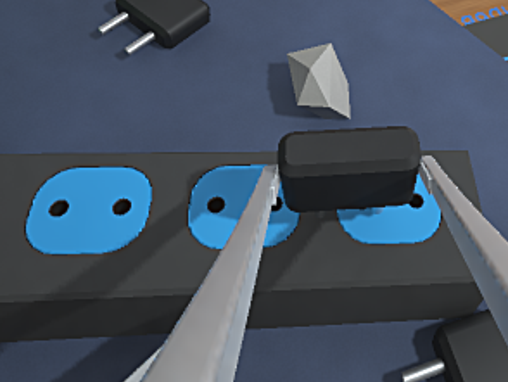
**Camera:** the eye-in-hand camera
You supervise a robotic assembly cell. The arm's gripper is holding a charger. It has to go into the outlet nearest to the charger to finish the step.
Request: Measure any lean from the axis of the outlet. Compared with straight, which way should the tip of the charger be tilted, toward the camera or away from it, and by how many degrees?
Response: Toward the camera, 4.4°
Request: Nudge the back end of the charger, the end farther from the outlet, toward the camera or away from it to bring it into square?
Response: Away from it
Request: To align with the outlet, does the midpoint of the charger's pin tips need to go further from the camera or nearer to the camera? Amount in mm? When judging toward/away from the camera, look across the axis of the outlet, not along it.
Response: 9 mm further
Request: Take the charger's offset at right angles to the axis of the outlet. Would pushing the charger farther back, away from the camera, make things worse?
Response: No
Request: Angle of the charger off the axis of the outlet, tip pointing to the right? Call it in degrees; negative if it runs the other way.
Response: 4.5
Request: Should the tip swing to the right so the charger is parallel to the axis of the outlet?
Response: No
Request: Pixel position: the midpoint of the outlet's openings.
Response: [388, 201]
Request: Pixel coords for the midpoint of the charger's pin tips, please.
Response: [348, 210]
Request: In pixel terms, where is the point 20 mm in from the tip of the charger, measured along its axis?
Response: [349, 184]
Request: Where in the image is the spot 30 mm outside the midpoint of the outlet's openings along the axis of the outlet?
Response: [403, 156]
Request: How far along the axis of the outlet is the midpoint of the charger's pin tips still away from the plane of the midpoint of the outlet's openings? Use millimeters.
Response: 2 mm
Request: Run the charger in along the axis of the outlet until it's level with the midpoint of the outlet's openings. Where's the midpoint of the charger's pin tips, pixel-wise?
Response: [347, 213]
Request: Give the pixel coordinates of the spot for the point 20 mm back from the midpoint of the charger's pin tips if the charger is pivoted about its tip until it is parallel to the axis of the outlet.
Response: [355, 181]
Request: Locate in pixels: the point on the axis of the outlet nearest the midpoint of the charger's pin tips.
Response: [389, 198]
